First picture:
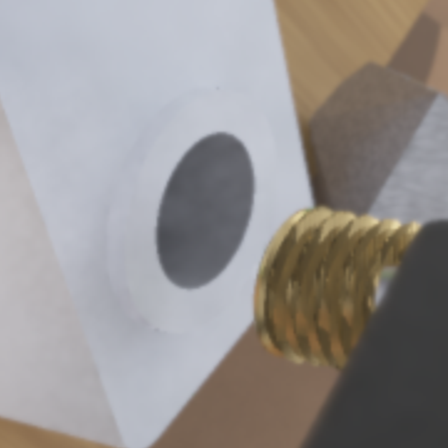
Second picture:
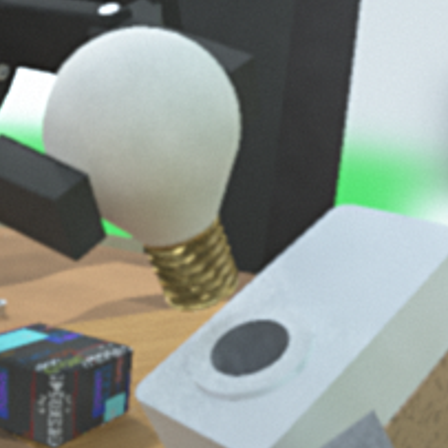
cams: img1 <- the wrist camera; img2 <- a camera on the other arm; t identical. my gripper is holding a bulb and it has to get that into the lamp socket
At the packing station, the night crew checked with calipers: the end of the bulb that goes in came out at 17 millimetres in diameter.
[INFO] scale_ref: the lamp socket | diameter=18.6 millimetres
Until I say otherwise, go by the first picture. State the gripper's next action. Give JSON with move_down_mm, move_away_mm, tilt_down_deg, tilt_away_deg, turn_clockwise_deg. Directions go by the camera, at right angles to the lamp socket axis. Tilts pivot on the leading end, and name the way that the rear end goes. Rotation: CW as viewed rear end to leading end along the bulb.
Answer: {"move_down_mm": -5.7, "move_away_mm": 3.9, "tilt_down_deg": 1, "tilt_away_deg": 2, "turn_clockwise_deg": 0}
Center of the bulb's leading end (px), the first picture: (294, 280)
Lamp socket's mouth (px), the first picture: (208, 210)
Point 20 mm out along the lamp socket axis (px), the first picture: (362, 241)
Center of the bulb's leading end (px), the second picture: (203, 289)
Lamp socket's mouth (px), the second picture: (249, 346)
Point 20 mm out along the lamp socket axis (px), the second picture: (220, 275)
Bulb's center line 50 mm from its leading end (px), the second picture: (121, 74)
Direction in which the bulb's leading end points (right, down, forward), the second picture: [0.28, 0.77, 0.58]
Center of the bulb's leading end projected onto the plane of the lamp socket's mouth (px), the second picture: (225, 341)
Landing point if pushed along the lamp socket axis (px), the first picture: (175, 255)
